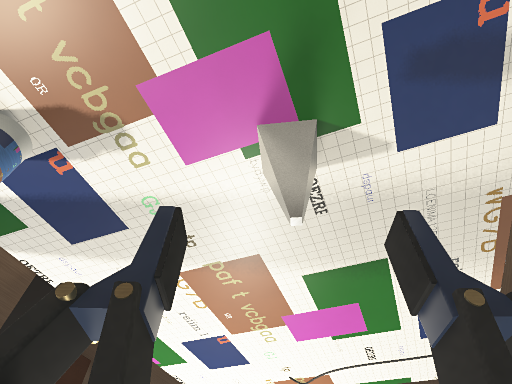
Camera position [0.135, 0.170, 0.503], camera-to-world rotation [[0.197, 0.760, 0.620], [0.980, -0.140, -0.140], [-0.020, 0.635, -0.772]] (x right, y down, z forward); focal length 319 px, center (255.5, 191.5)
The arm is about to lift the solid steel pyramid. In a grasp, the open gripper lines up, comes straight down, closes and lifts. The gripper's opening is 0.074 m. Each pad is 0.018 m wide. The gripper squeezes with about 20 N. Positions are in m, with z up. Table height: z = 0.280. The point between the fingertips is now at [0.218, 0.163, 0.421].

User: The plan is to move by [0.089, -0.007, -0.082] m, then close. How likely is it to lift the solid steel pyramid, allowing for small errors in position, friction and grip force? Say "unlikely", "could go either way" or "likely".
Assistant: unlikely

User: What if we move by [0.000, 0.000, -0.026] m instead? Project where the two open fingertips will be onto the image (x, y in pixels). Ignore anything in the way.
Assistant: [196, 181] and [371, 183]

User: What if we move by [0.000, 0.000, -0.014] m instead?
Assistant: [191, 199] and [379, 202]
